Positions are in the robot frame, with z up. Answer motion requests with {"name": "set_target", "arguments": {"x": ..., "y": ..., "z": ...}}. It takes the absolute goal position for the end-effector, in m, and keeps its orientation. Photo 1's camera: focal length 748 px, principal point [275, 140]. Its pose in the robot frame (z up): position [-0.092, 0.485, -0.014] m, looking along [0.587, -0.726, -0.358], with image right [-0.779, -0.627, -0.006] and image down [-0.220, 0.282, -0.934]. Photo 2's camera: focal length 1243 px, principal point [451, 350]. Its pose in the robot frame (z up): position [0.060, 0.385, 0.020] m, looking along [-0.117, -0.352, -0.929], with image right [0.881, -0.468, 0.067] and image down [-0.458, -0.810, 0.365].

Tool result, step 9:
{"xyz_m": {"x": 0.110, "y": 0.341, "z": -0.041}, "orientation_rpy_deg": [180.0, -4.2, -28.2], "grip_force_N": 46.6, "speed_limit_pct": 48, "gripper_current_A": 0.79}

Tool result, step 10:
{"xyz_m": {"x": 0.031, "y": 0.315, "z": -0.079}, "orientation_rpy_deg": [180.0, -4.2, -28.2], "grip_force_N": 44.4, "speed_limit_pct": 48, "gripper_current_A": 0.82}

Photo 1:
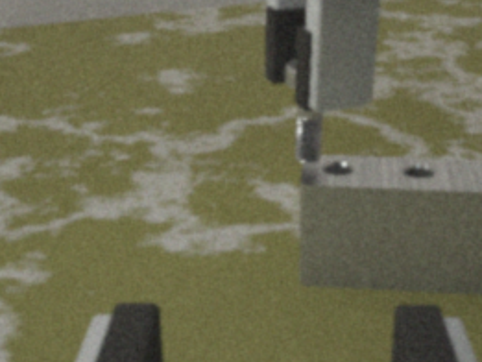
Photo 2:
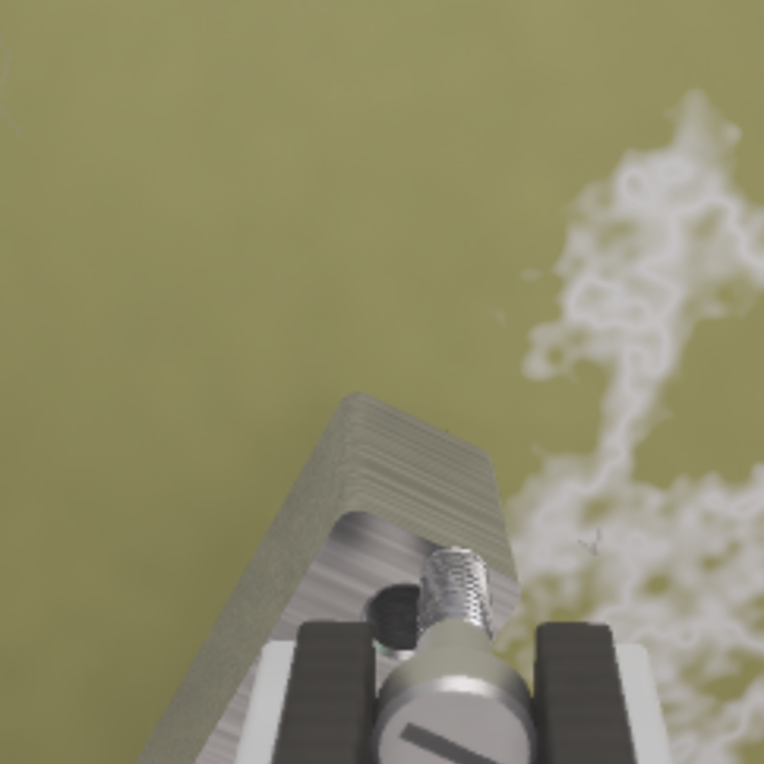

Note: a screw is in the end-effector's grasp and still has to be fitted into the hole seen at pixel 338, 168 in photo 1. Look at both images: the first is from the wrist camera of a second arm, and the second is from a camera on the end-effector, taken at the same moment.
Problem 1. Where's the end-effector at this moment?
{"x": 0.031, "y": 0.315, "z": -0.079}
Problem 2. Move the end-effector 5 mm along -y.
{"name": "set_target", "arguments": {"x": 0.031, "y": 0.310, "z": -0.079}}
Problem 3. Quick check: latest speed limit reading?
48%
